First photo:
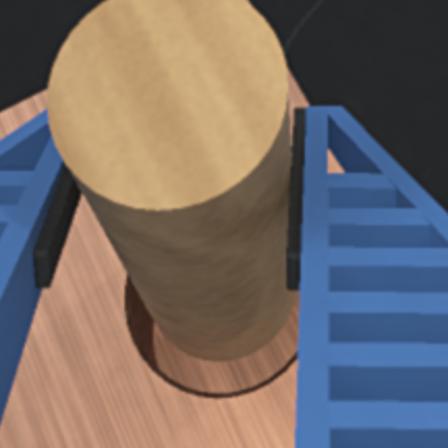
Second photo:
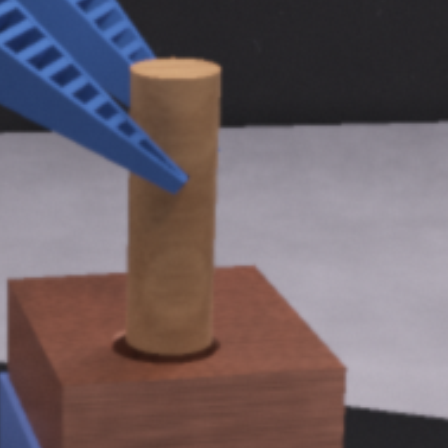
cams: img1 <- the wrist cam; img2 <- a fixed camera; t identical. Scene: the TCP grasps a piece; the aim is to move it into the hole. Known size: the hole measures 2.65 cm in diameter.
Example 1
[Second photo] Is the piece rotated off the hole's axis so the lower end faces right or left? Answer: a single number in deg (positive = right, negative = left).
0
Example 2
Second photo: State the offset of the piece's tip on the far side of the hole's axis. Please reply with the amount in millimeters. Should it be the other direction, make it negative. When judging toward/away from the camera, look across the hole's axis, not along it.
-0.2
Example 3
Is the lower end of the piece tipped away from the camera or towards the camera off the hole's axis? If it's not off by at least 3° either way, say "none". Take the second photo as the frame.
none
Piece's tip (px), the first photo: [222, 277]
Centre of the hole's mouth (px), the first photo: [223, 288]
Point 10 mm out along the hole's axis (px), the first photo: [217, 270]
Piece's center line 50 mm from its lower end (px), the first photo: [188, 159]
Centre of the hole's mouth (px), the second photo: [164, 344]
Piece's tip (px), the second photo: [168, 339]
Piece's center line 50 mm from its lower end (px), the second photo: [173, 146]
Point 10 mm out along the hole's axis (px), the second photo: [165, 306]
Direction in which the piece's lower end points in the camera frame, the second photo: [0.01, 0.94, 0.35]
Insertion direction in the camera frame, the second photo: [0.01, 0.94, 0.34]
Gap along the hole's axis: 1.5 mm
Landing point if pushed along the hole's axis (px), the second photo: [168, 344]
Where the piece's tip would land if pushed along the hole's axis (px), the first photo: [223, 280]
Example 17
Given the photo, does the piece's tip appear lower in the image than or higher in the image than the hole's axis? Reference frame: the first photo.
Higher
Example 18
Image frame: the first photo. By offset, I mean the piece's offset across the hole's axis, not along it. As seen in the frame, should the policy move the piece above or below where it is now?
Below
